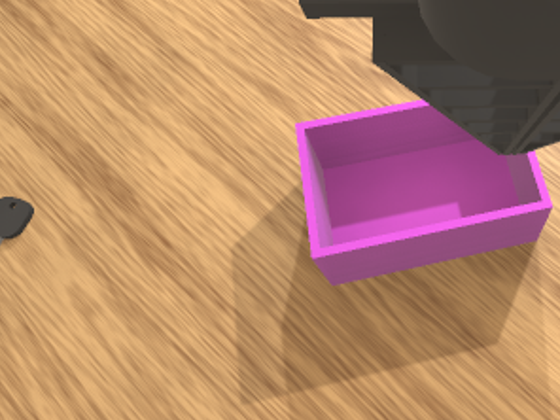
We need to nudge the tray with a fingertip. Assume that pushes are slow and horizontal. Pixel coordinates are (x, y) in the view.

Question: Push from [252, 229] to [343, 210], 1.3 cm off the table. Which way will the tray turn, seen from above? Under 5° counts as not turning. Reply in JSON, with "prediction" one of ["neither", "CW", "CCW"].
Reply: {"prediction": "neither"}
